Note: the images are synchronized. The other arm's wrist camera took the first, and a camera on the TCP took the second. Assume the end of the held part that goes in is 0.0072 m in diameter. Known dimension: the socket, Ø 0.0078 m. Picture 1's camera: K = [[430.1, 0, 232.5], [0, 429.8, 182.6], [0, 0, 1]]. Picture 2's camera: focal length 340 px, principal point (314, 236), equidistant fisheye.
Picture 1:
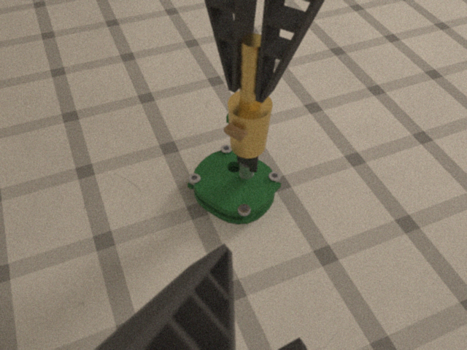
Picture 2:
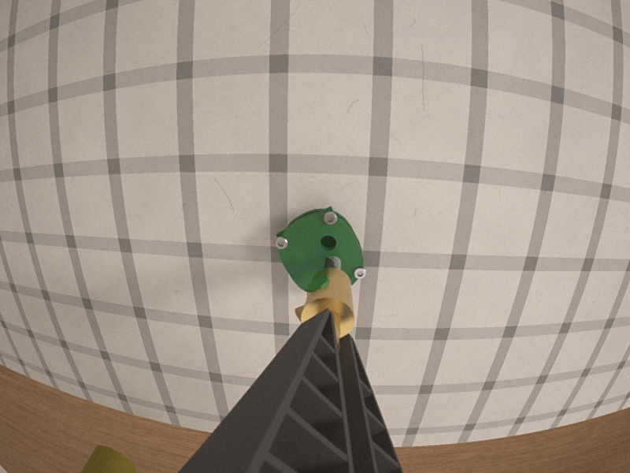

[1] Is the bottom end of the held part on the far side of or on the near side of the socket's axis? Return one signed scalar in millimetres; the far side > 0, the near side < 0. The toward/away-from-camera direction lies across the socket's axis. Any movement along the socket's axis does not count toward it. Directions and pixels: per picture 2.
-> 8.7
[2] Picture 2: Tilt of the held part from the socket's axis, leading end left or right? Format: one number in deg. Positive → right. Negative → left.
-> 1
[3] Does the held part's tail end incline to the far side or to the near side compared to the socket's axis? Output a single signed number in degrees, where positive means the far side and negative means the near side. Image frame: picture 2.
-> 1
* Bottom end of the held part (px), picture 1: (246, 174)
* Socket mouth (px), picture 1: (234, 167)
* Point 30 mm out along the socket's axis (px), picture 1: (235, 124)
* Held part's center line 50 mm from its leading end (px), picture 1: (250, 99)
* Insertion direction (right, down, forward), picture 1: [-0.02, 0.63, 0.77]
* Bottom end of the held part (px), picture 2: (333, 262)
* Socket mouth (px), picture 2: (328, 243)
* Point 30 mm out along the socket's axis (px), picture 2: (325, 271)
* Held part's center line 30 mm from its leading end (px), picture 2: (330, 295)
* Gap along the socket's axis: 2.4 mm
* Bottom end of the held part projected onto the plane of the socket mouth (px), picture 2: (333, 260)
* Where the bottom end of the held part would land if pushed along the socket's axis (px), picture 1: (246, 177)
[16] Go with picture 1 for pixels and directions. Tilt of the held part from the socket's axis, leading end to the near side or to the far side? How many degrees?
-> Far side, 1°
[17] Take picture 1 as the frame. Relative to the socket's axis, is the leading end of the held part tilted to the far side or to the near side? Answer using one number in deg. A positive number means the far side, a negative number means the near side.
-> 1
